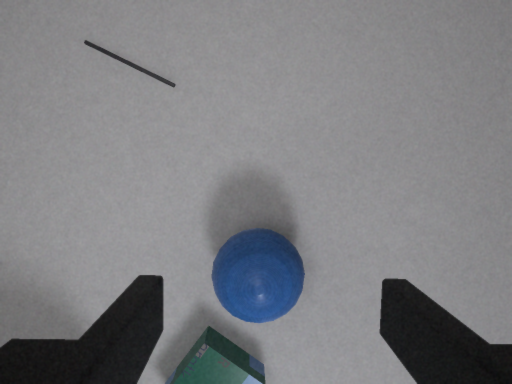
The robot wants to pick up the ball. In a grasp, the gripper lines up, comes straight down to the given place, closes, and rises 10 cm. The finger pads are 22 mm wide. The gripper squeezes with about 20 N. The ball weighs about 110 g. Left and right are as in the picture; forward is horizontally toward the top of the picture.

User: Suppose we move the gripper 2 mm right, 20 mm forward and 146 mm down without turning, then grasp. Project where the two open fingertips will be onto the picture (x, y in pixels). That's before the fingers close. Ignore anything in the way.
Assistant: [208, 205] and [317, 207]

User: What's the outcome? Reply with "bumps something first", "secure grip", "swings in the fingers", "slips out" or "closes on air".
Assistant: closes on air

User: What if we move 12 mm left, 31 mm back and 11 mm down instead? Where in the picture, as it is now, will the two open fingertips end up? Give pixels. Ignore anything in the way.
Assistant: [140, 368] and [339, 370]

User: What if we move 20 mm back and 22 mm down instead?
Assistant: [175, 328] and [361, 330]

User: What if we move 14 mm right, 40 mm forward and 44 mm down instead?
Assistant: [210, 189] and [379, 192]

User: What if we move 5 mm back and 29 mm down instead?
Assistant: [177, 291] and [358, 294]
